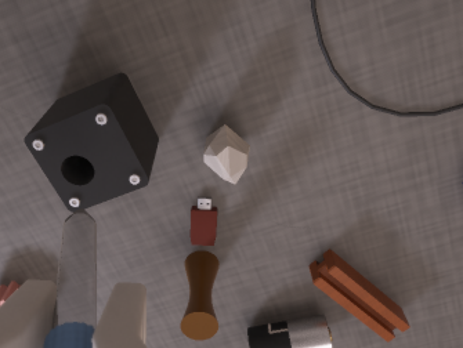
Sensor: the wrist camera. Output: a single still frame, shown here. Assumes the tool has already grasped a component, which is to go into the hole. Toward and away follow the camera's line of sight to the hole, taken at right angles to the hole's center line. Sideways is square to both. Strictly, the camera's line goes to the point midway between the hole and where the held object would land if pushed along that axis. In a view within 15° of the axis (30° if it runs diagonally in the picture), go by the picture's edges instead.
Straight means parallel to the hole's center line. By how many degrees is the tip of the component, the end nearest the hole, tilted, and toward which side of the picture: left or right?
10.3° to the left
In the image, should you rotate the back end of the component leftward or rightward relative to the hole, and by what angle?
Leftward, 10.3°
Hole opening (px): (77, 170)
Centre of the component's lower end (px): (80, 211)
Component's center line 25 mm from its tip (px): (78, 248)
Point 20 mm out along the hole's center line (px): (66, 192)
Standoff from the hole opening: 29 mm
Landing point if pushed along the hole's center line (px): (95, 178)
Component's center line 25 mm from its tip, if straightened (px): (64, 248)
